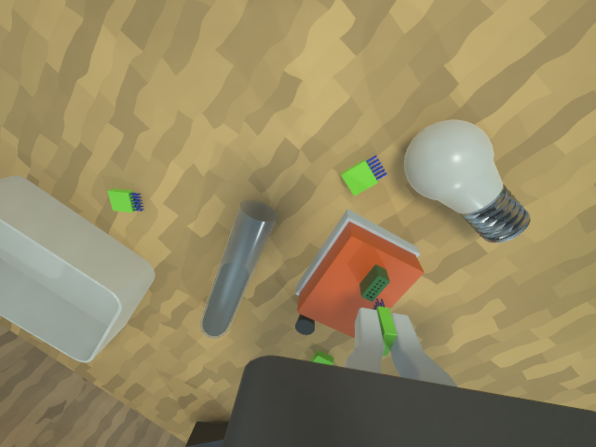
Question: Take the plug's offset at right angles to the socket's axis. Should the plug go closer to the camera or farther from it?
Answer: Closer

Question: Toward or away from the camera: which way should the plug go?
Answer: Toward the camera

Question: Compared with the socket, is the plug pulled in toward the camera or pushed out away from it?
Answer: Pushed out

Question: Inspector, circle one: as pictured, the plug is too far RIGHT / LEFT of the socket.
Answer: Left

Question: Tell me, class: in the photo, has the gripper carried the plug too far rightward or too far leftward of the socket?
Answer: It has carried it too far leftward.

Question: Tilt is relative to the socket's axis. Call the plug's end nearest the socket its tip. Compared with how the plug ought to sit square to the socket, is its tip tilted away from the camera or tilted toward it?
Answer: Toward it

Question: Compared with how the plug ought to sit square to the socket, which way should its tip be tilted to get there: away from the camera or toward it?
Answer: Away from the camera

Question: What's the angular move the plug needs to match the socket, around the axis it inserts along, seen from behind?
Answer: 19 degrees clockwise

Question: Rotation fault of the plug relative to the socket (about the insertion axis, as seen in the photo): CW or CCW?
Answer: CCW

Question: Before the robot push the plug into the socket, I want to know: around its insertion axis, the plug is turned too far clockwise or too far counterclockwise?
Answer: Too far counterclockwise
